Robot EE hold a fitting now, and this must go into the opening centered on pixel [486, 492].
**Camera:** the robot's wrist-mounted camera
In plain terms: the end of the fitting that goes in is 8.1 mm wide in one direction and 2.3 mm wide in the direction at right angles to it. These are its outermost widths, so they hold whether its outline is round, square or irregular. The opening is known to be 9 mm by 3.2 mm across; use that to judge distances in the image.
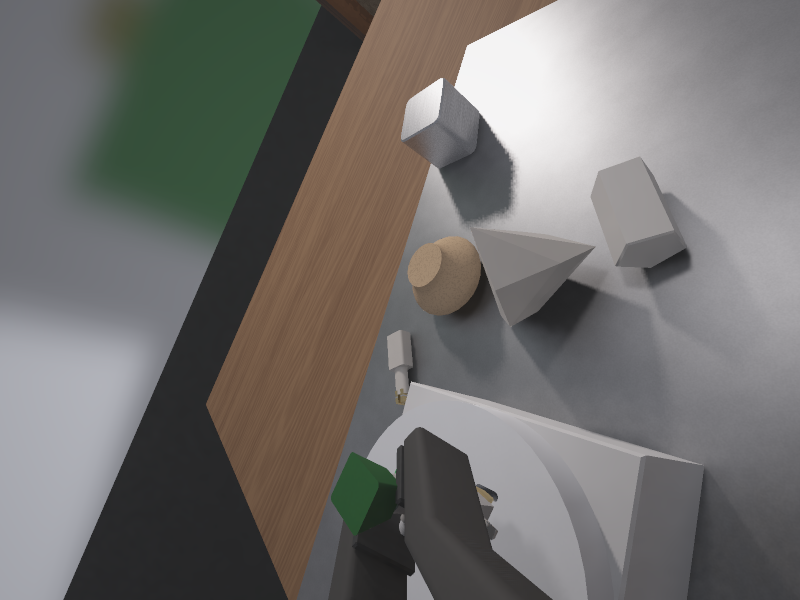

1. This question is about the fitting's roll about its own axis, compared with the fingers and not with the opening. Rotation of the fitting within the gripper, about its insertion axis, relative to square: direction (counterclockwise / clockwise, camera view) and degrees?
counterclockwise, 22.3°

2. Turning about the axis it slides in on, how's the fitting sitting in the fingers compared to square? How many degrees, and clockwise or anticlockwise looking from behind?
22.3 degrees anticlockwise

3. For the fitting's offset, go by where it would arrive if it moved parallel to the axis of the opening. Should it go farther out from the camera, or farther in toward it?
Farther out from the camera, 12 mm.

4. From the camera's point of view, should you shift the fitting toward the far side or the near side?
The far side

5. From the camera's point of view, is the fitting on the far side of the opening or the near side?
The near side

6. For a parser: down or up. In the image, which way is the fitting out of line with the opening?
down

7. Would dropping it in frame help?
No

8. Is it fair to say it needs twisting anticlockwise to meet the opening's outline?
Yes
